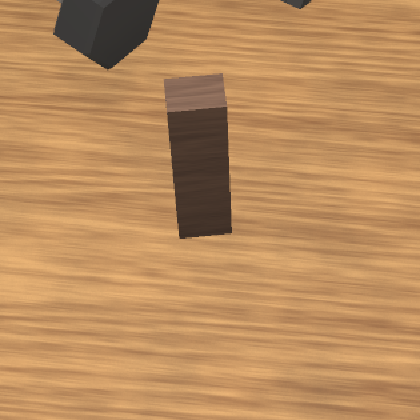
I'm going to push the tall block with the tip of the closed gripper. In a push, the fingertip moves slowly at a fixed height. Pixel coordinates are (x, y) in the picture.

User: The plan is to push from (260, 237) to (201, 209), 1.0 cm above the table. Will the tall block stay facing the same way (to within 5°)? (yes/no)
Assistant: yes
